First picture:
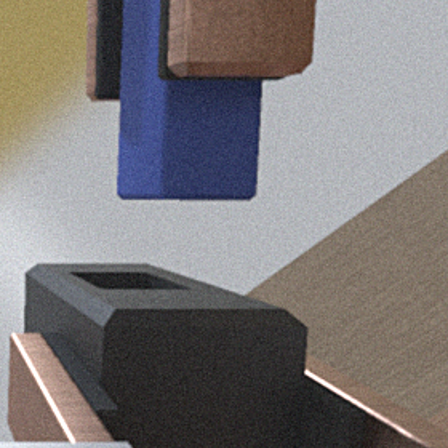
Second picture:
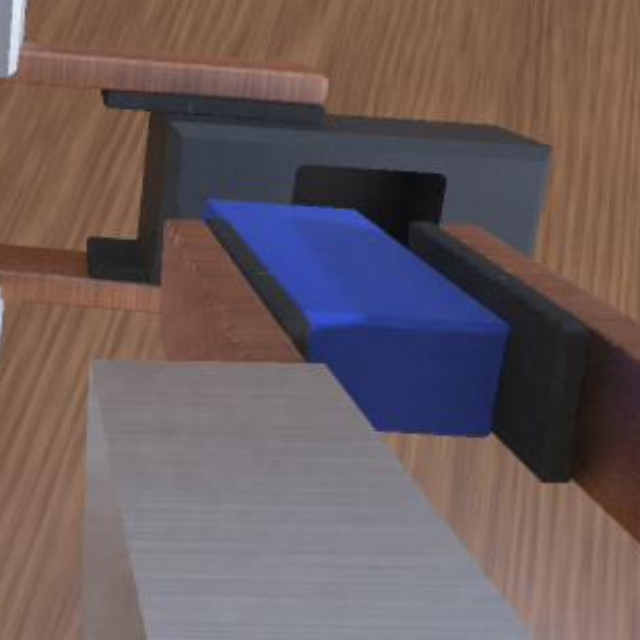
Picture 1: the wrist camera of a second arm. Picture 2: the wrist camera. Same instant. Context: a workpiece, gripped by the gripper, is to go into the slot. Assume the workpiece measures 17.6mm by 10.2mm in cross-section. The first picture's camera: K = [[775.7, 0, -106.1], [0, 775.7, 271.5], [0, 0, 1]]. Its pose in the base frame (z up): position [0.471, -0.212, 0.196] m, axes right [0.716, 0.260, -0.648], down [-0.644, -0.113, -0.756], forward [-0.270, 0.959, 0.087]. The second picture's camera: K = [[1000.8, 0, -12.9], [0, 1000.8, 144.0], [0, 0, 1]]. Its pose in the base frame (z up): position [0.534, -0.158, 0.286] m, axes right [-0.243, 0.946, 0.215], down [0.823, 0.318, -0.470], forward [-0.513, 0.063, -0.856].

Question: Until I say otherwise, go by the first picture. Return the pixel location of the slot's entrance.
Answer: (125, 279)
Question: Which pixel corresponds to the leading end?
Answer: (179, 200)
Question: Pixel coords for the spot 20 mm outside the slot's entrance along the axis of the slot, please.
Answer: (130, 131)
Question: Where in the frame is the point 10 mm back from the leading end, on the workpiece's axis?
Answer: (183, 113)
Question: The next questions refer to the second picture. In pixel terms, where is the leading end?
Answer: (273, 245)
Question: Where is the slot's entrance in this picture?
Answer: (365, 213)
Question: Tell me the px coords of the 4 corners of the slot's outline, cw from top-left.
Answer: (296, 163), (448, 173), (433, 262), (284, 252)
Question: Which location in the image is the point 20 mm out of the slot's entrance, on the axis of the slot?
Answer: (434, 264)
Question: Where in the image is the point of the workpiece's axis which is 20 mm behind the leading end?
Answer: (335, 310)
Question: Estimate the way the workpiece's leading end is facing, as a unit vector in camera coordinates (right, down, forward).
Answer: [-0.02, -0.22, 0.98]
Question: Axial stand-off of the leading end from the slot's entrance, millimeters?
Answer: 11.2 mm
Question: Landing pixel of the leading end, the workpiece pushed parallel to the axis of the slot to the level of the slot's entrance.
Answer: (249, 218)
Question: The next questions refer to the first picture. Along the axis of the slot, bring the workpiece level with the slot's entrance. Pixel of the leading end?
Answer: (175, 295)
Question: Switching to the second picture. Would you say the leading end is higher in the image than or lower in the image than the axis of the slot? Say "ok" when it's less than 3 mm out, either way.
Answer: ok
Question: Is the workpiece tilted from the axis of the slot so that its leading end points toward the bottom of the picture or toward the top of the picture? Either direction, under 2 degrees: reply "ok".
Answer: ok
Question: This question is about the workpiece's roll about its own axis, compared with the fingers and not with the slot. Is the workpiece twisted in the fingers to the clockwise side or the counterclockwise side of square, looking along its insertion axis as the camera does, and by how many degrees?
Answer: the clockwise side, 3.8 degrees
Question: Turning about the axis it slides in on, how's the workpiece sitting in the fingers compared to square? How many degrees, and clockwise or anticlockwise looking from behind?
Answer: 3.8 degrees clockwise
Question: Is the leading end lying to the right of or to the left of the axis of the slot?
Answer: Left
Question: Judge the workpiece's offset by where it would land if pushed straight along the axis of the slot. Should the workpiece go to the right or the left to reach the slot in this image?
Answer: The right
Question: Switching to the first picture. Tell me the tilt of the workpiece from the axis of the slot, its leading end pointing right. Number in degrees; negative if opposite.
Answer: -0.2
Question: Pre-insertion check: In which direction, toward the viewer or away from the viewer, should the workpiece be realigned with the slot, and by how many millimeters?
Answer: Away from the viewer, 13.3 mm
